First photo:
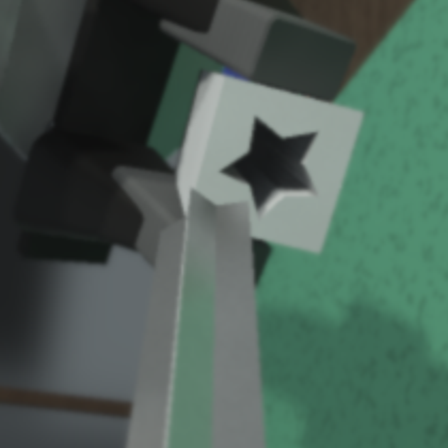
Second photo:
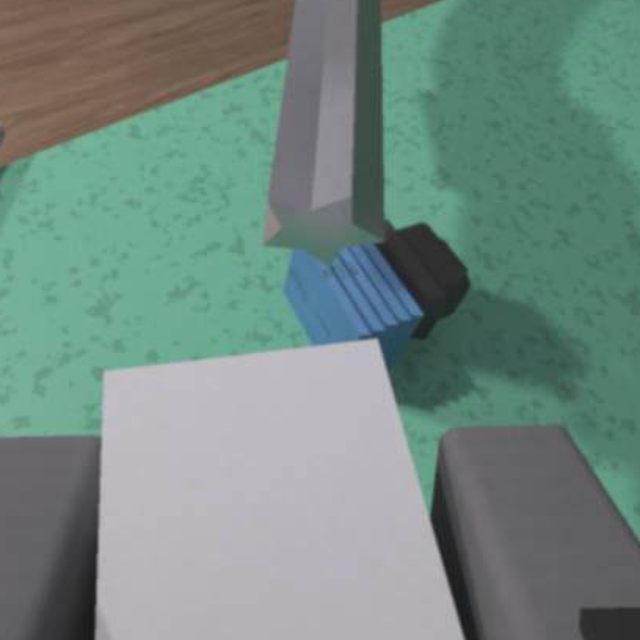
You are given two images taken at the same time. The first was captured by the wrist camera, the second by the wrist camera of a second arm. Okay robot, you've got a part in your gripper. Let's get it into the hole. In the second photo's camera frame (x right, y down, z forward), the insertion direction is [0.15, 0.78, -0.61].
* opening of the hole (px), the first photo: (274, 167)
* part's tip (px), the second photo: (318, 232)
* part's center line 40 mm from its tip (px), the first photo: (202, 426)
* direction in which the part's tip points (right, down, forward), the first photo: [0.06, -0.48, 0.87]
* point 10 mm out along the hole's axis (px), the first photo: (285, 178)
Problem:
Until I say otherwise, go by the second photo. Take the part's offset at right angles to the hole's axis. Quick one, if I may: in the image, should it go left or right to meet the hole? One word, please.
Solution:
left
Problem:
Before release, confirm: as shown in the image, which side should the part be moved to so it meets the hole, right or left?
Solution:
Left
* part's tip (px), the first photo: (209, 229)
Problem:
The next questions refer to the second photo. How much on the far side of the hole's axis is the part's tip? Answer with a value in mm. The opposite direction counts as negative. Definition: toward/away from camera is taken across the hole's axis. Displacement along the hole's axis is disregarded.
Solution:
-7.2
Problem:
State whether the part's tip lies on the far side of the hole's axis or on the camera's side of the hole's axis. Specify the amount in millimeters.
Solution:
camera's side, 7.2 mm
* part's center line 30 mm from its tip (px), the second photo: (331, 45)
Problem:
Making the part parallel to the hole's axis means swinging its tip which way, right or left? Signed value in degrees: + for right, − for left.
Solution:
15
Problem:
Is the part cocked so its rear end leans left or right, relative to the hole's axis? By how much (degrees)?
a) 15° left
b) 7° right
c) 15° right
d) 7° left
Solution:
c
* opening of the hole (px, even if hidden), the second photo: (242, 401)
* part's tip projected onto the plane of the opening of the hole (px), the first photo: (202, 210)
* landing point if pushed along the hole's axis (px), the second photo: (348, 351)
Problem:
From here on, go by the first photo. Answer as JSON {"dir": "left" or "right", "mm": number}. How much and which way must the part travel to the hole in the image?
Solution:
{"dir": "right", "mm": 10.7}
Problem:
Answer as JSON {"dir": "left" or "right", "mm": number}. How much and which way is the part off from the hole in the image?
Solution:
{"dir": "left", "mm": 10.7}
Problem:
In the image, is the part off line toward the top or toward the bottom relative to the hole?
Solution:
Toward the bottom
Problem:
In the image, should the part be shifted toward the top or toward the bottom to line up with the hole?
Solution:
Toward the top
